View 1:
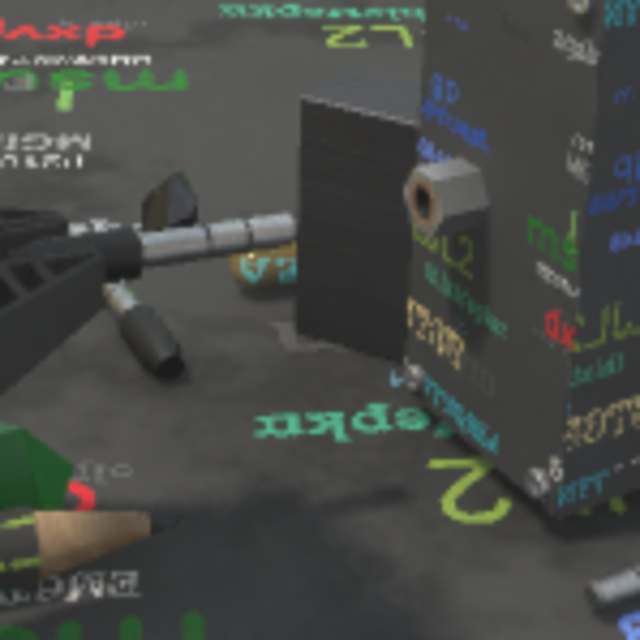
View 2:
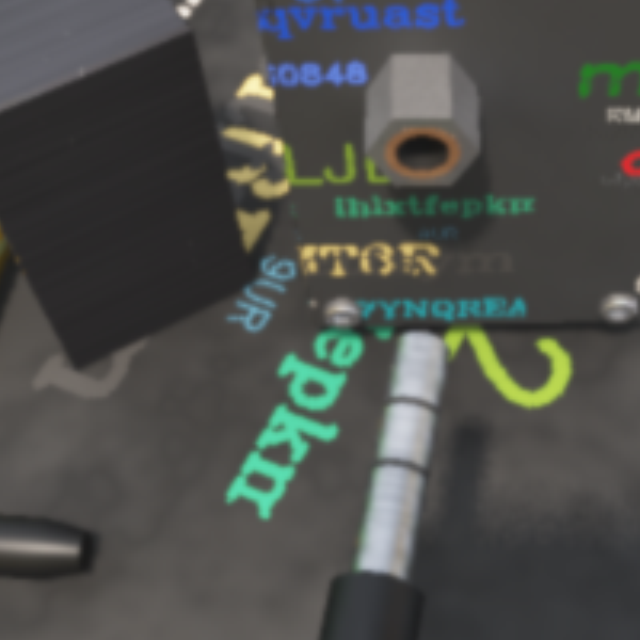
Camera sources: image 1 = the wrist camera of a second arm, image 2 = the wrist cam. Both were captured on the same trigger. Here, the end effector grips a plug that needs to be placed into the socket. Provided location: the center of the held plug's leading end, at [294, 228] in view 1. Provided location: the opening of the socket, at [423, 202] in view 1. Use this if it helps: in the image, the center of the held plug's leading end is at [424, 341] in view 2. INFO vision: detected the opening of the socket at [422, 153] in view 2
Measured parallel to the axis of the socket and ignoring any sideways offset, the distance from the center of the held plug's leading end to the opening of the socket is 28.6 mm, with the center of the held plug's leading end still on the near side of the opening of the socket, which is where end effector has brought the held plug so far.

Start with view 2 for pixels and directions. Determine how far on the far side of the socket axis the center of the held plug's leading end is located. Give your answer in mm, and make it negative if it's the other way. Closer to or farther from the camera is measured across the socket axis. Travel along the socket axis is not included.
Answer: -0.8
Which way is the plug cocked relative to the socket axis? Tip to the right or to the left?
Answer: Right
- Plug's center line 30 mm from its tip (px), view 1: [134, 252]
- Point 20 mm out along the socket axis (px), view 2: [424, 283]
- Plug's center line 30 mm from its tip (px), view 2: [377, 591]
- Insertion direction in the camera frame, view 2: [-0.01, -0.86, 0.51]
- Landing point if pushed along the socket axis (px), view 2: [422, 149]
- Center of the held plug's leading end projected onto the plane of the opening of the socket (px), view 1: [423, 199]
